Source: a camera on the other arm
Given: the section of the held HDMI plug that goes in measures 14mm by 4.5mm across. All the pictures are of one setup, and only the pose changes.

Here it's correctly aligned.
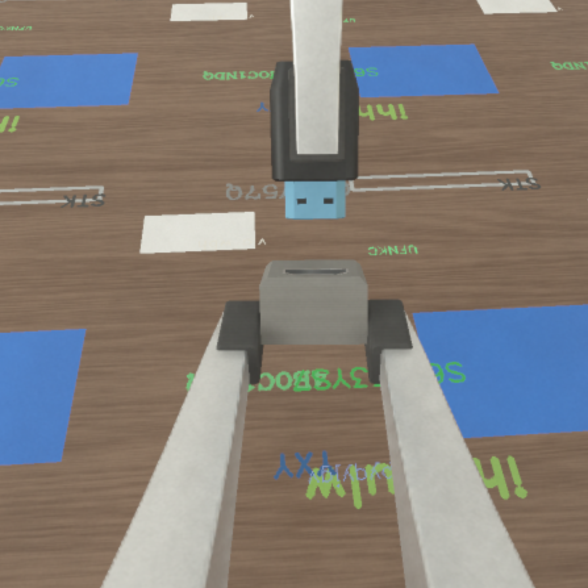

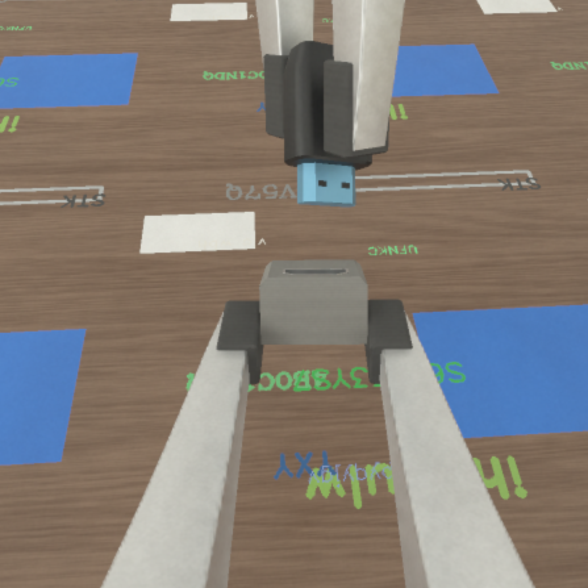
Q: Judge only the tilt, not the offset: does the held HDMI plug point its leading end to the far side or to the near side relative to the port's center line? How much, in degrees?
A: near side, 15 degrees
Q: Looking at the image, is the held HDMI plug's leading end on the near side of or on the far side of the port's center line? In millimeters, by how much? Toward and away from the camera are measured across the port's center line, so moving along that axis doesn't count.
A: near side, 4.6 mm
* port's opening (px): (315, 271)

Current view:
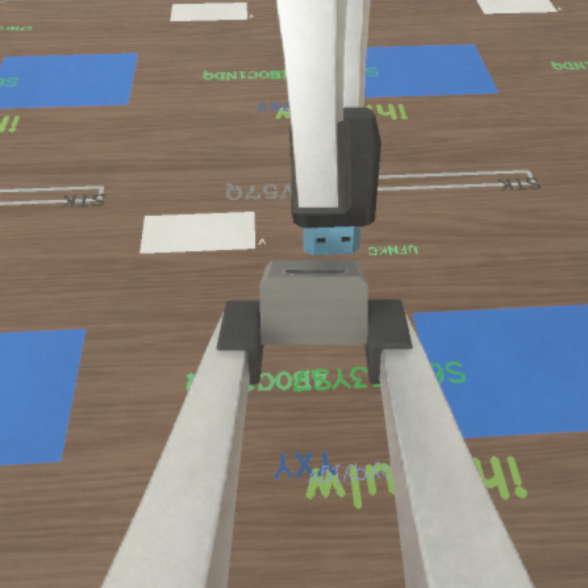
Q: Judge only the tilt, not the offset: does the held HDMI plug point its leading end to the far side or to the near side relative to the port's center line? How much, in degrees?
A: far side, 18 degrees
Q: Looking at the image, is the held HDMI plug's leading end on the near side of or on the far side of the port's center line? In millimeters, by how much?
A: far side, 8.2 mm
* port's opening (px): (315, 271)

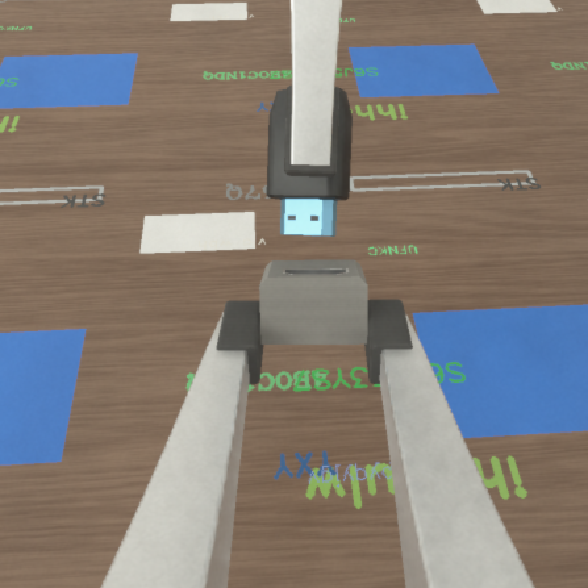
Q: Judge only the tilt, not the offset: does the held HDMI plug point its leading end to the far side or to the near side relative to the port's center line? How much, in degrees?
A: near side, 10 degrees
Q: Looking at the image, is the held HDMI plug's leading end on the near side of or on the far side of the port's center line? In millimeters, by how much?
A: far side, 6.1 mm
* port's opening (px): (315, 271)

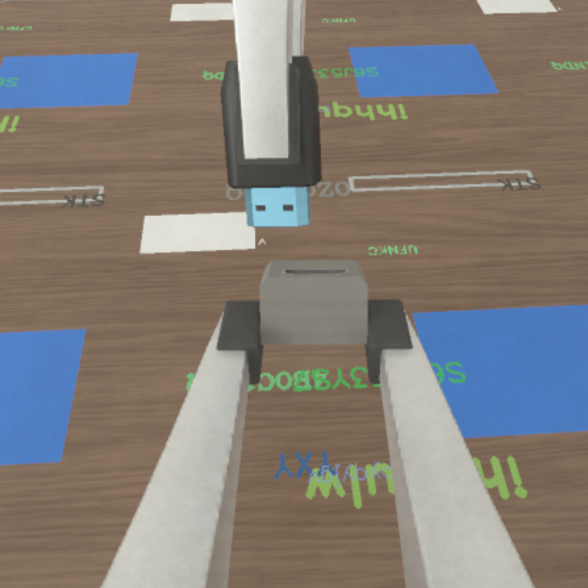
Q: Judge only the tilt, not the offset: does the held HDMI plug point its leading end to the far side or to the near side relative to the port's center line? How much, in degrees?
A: far side, 3 degrees
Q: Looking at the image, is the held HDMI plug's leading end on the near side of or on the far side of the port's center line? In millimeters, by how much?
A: near side, 9.1 mm
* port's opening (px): (315, 271)

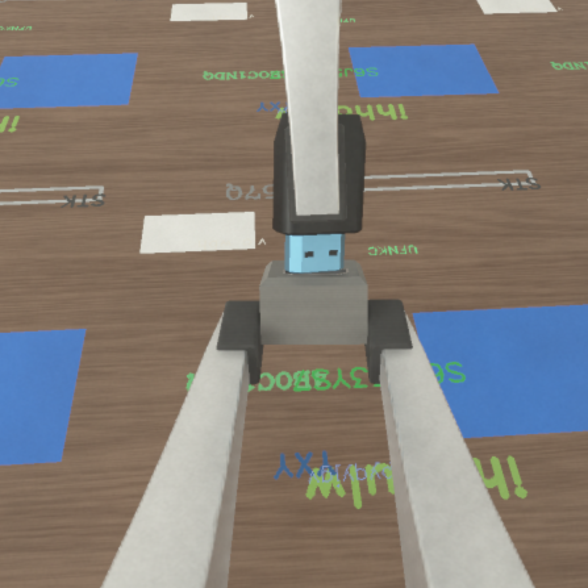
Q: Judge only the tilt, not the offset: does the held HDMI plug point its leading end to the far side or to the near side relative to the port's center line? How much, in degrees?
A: near side, 1 degree
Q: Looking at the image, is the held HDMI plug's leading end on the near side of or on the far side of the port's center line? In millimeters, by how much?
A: near side, 6.4 mm
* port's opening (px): (315, 271)

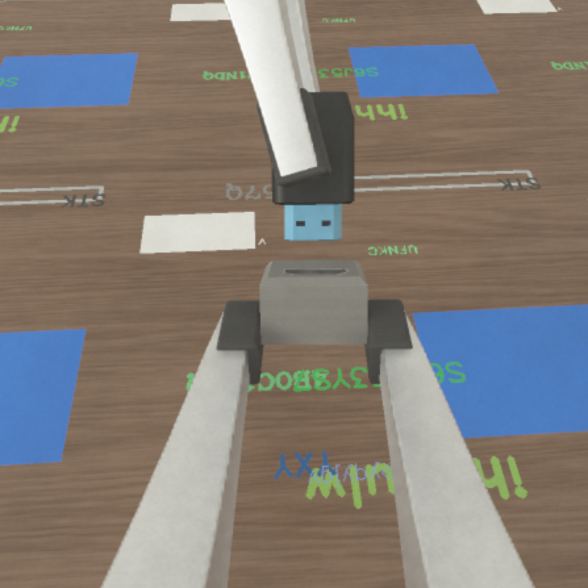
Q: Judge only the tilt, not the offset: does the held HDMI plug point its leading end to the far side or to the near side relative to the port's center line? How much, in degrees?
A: near side, 3 degrees
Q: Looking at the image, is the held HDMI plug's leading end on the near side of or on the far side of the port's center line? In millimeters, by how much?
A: far side, 6.3 mm
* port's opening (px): (315, 271)

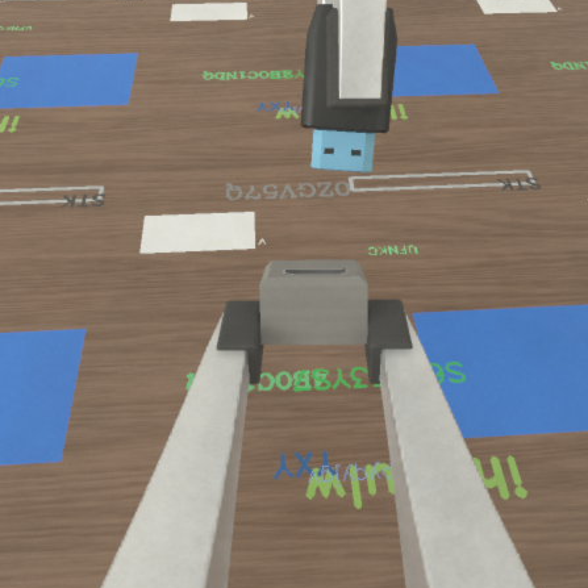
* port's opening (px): (315, 271)
